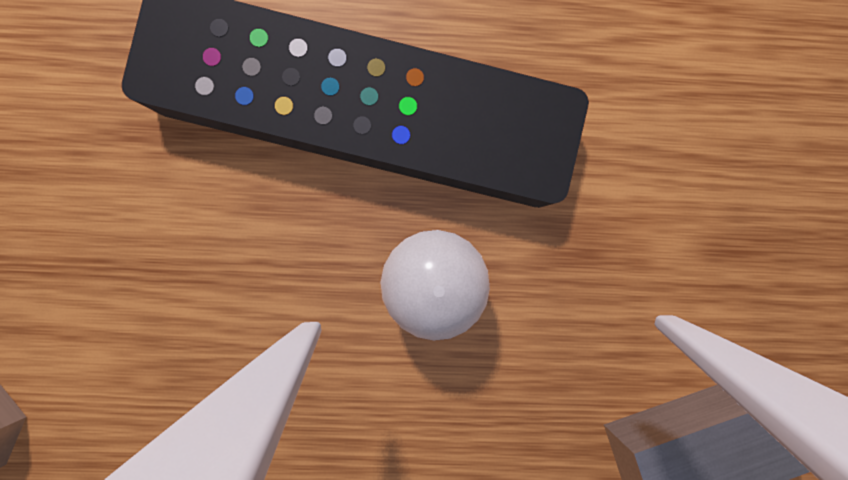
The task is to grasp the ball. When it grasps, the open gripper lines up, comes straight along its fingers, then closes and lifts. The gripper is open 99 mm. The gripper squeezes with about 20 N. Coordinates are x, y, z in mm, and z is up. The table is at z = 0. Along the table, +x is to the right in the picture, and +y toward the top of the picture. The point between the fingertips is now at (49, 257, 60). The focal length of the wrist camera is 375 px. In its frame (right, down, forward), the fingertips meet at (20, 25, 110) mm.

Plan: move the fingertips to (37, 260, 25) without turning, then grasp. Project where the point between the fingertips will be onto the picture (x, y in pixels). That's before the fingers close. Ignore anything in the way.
(440, 296)

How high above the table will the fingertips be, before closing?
25 mm

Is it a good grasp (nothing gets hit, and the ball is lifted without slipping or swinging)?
Yes

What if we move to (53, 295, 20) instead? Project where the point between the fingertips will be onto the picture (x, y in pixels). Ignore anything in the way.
(478, 209)

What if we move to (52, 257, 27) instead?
(479, 305)
